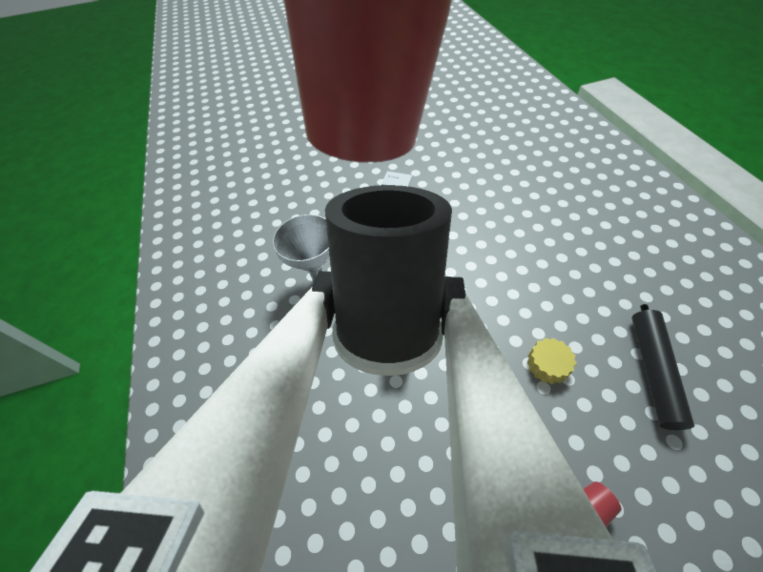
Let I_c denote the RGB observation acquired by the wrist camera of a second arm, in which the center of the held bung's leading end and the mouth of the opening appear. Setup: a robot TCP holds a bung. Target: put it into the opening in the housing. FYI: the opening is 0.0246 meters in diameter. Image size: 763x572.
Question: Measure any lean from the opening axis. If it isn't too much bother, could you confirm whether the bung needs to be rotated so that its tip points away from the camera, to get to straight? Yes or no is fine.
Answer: No
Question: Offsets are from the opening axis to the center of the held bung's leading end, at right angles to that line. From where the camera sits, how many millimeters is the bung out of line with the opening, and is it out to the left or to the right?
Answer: 5.7 mm, to the left
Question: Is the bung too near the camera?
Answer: Yes
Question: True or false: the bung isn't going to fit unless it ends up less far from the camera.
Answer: False
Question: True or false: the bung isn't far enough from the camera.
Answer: True
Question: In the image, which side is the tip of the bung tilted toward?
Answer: Left
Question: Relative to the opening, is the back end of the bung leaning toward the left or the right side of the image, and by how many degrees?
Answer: Toward the right side, 5 degrees
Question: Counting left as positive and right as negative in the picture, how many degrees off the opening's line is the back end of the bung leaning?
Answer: -5°
